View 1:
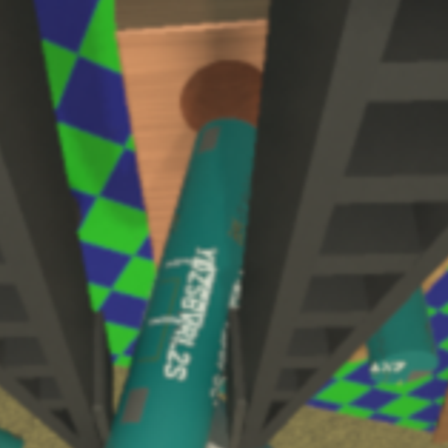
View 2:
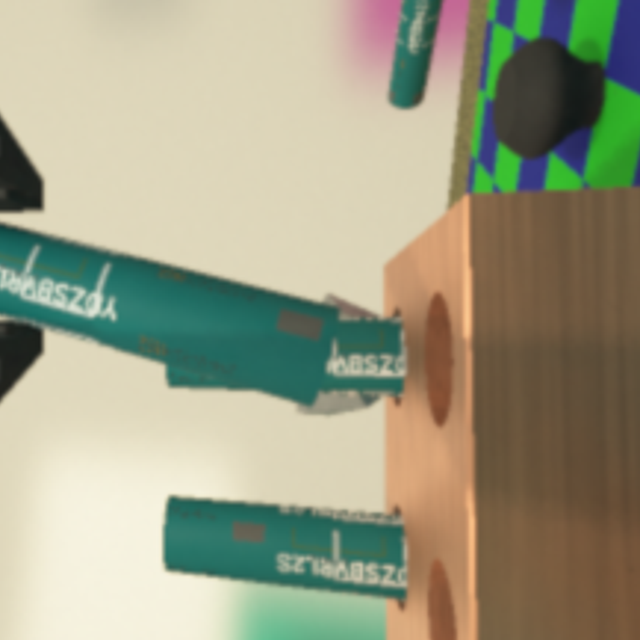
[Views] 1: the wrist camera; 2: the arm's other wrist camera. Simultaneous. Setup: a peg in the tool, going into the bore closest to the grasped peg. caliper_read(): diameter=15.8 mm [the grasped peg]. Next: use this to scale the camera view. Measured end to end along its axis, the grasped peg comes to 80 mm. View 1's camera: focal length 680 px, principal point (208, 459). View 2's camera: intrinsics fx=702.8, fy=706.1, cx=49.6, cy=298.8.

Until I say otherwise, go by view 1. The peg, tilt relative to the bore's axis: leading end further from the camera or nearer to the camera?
further
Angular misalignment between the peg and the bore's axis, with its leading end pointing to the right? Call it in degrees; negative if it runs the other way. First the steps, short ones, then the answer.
Leading end at (232, 152)
50 mm back along its center line: (178, 363)
If it were straight, that would be at (253, 372)
The difference has a component of 73.4 px to the left
At about 5.82 px/mm, that's 73.4 / 5.82 = 12.6 mm
Its rear end leans asin(12.6 / 50) = 15° that way, so its leading end points to the right
Answer: 15
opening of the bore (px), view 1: (226, 102)
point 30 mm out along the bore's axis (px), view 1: (237, 215)
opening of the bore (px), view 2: (437, 358)
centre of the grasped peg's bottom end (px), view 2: (324, 357)
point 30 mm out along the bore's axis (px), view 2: (227, 353)
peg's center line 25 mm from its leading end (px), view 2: (164, 313)
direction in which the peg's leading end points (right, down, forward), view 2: [0.92, 0.26, -0.28]
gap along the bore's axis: 15.5 mm
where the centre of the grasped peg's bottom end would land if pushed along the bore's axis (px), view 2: (440, 360)
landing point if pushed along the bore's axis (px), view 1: (227, 96)
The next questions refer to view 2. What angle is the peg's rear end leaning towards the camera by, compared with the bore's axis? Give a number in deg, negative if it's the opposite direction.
2
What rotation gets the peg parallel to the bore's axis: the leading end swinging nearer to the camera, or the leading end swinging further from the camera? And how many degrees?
2 degrees nearer
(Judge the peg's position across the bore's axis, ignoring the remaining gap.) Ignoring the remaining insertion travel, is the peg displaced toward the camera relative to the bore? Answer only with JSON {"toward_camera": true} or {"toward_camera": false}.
{"toward_camera": true}
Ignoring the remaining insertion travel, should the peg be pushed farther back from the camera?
Yes.
